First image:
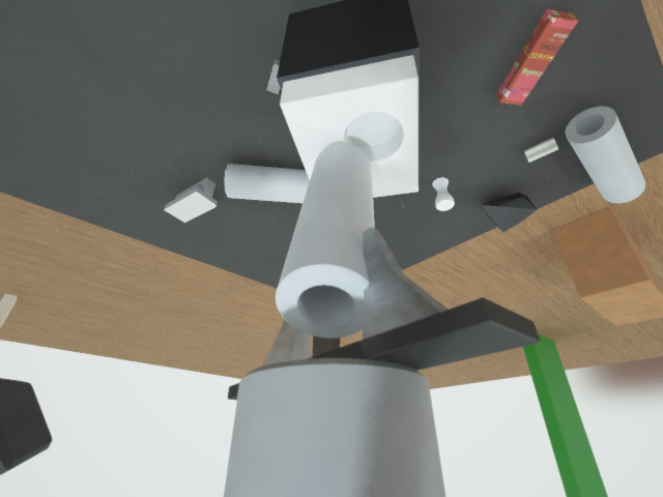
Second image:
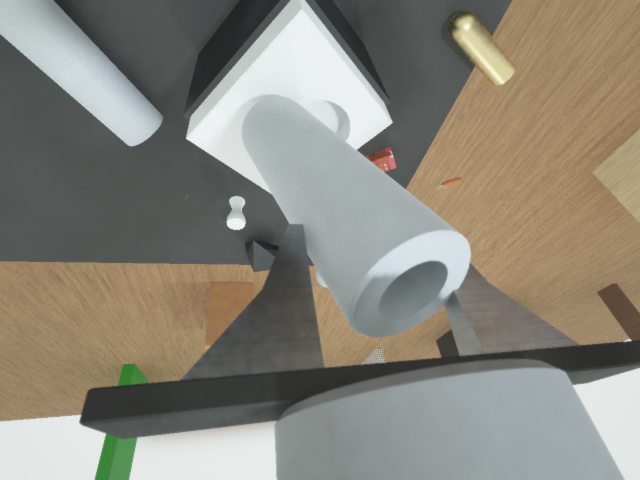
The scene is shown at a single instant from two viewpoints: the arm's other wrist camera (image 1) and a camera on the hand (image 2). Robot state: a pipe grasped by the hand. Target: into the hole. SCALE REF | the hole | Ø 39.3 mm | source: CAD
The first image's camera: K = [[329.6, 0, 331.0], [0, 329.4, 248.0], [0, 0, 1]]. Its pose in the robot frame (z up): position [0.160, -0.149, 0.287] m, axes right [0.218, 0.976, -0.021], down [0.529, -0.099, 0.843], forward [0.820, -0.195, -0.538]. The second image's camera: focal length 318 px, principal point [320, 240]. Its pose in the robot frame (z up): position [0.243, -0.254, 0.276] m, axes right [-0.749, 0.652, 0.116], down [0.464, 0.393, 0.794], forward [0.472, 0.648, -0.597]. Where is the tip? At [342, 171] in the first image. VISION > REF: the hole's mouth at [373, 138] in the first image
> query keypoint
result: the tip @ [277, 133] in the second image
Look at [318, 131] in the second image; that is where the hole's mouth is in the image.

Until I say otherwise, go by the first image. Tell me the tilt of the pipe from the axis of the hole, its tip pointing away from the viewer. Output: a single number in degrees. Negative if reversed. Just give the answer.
21.1

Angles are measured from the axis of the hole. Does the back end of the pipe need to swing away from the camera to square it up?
Yes

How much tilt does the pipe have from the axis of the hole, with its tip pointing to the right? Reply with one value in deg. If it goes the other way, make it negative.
1.3

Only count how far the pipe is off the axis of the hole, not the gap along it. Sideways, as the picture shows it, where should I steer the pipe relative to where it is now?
Further right

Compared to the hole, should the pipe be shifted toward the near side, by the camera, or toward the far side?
Toward the near side, 15.1 mm.

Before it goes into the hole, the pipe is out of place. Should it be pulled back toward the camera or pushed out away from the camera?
Pulled back
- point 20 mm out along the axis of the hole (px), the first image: [374, 159]
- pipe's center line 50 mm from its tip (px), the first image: [338, 207]
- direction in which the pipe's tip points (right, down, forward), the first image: [0.08, -0.59, 0.80]
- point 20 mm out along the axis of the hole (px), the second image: [322, 152]
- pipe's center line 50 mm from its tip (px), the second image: [311, 172]
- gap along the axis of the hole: 12.8 mm
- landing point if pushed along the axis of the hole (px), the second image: [276, 120]
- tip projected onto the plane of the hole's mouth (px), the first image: [342, 158]

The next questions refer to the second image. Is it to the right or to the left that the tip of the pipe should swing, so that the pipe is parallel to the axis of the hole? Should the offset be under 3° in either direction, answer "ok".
right
